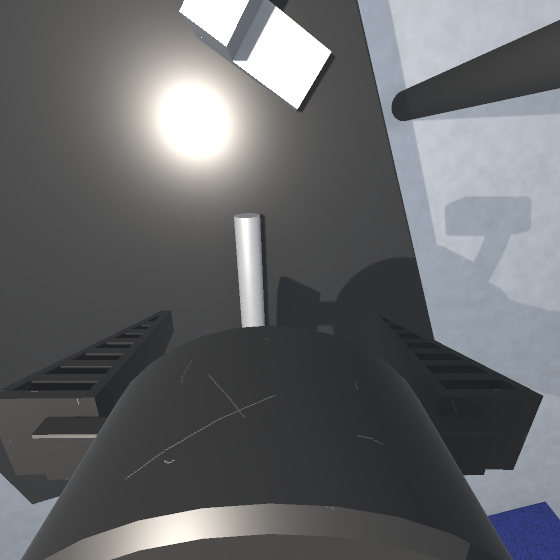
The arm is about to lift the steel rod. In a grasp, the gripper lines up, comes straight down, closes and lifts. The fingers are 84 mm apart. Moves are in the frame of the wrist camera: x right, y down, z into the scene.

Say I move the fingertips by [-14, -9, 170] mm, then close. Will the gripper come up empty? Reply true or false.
false

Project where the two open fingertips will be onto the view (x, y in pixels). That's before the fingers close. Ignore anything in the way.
[217, 288] and [305, 288]

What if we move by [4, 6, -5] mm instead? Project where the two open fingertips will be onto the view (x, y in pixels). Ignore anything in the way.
[176, 336] and [379, 336]

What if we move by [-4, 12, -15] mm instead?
[149, 358] and [368, 357]

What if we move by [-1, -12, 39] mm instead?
[194, 290] and [347, 291]

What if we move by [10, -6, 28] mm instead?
[210, 302] and [372, 303]
